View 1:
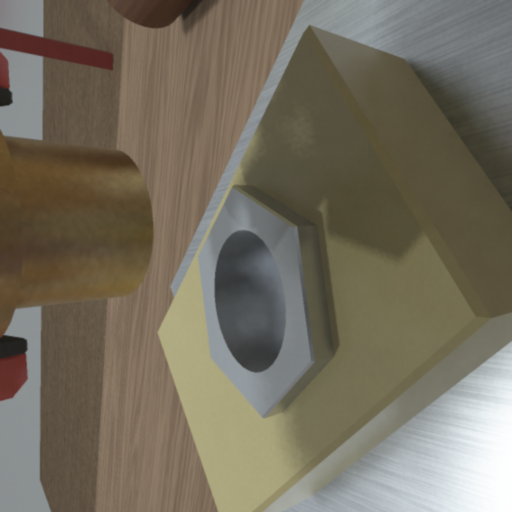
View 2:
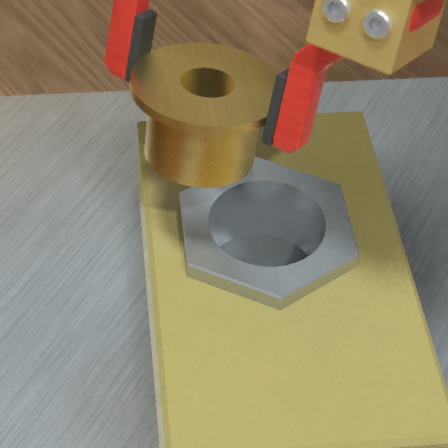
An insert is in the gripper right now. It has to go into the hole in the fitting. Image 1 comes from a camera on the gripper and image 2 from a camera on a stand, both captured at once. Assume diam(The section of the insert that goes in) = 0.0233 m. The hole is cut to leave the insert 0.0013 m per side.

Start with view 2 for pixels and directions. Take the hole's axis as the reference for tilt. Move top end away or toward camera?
toward
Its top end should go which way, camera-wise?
Toward the camera.
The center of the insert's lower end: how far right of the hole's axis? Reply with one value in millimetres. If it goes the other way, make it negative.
-15.5
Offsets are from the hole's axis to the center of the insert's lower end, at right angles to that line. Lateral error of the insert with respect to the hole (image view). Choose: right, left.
Left
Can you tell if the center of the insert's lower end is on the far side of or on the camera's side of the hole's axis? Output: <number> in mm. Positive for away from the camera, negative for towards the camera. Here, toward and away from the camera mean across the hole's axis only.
1.8
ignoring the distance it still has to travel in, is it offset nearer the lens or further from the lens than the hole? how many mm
further from the lens, 1.8 mm
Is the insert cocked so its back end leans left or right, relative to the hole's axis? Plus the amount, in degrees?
right, 3.5°
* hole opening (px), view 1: (246, 301)
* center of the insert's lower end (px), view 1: (114, 223)
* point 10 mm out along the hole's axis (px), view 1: (187, 309)
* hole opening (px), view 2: (266, 222)
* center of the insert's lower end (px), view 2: (199, 153)
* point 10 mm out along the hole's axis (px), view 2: (270, 190)
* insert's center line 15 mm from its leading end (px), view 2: (206, 94)
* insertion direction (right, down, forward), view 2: [-0.03, 0.73, 0.68]
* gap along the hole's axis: 17.6 mm
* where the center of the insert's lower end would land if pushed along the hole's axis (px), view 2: (197, 211)
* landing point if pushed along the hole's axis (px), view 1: (226, 222)
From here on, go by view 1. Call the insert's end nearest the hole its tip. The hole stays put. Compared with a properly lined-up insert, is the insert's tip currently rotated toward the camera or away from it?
The tip is rotated 8.5° away from the camera.
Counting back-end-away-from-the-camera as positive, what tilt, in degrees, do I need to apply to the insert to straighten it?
8.5 degrees
